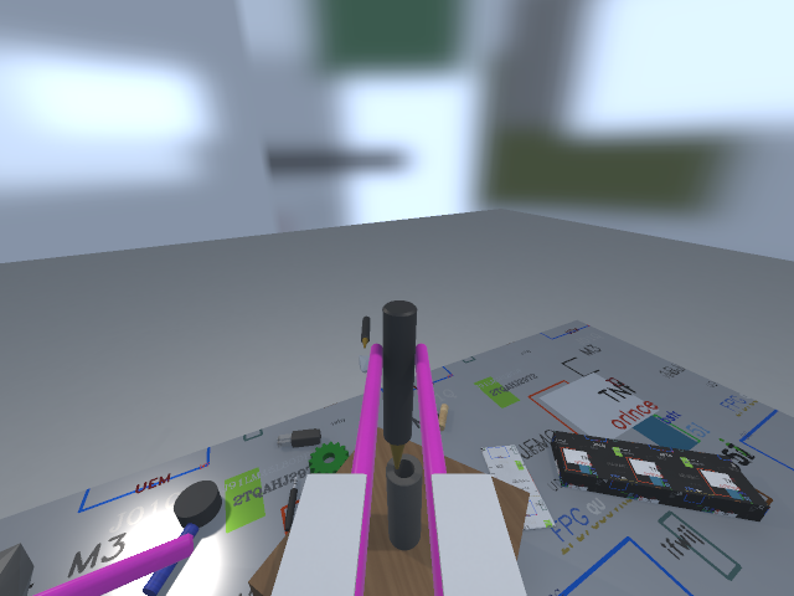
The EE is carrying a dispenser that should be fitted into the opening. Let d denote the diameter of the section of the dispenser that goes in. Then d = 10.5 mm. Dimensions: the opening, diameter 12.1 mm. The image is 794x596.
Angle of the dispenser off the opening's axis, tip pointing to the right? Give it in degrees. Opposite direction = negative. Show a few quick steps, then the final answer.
Tip at [396, 467]
50 mm back along its center line: [398, 399]
If it were straight, that would be at [395, 399]
The difference has a component of 2.8 px to the right
At about 1.97 px/mm, that's 2.8 / 1.97 = 1.4 mm
Its top leans asin(1.4 / 50) = 2° that way, so its tip points to the left
So: -2
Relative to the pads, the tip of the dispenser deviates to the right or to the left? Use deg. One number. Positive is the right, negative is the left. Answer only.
-1
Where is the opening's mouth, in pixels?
[404, 468]
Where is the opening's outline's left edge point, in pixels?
[393, 468]
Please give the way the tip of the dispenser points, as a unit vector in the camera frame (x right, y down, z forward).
[-0.02, 0.91, 0.42]
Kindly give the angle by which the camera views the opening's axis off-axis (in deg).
38°
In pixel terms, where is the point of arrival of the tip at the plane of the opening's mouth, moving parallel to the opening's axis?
[396, 468]
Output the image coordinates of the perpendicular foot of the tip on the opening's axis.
[404, 468]
